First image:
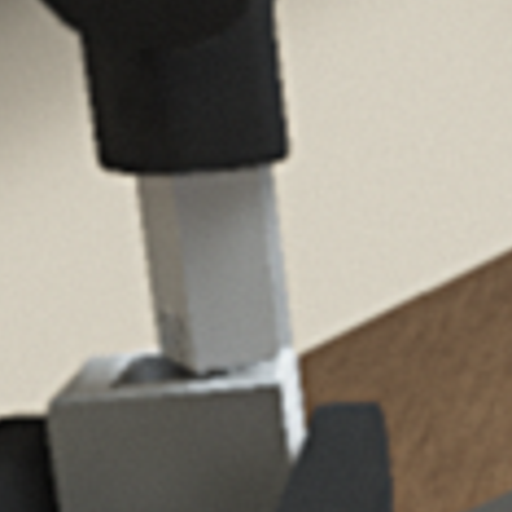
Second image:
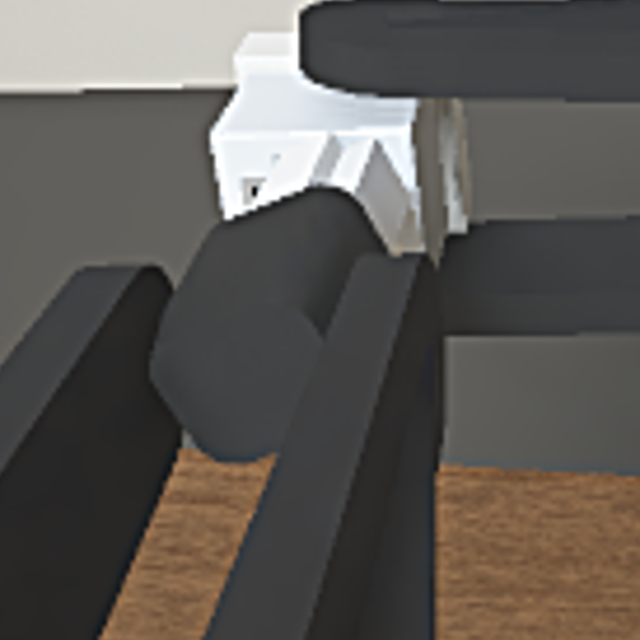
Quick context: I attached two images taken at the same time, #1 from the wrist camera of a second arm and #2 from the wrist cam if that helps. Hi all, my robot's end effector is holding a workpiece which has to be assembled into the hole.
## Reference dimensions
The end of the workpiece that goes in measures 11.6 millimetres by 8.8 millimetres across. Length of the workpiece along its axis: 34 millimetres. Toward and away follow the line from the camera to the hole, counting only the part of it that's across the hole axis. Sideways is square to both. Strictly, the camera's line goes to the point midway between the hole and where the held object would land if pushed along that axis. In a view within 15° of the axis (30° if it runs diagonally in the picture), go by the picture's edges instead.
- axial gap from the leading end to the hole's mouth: 1 mm
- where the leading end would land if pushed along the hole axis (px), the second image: (339, 184)
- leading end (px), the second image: (337, 188)
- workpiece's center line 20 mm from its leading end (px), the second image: (293, 292)
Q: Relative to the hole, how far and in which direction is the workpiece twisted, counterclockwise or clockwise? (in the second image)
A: It's twisted 21° counterclockwise.
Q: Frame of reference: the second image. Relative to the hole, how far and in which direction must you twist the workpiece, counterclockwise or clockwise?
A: Twist it 21° clockwise.
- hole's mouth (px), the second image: (322, 218)
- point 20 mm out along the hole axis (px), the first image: (145, 114)
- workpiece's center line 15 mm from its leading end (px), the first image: (194, 167)
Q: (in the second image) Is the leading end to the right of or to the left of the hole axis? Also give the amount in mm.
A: 0 mm
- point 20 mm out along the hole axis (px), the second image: (276, 325)
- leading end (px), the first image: (218, 356)
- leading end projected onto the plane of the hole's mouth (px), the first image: (219, 366)
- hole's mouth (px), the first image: (178, 365)
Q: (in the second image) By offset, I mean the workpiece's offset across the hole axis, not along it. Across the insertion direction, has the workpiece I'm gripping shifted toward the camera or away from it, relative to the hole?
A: It has shifted toward the camera.
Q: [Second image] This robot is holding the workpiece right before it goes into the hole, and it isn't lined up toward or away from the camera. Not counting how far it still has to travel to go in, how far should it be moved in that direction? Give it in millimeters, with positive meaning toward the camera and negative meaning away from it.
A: -4 mm
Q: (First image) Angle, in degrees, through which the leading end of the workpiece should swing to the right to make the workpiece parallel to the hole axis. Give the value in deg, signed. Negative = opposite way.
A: 0
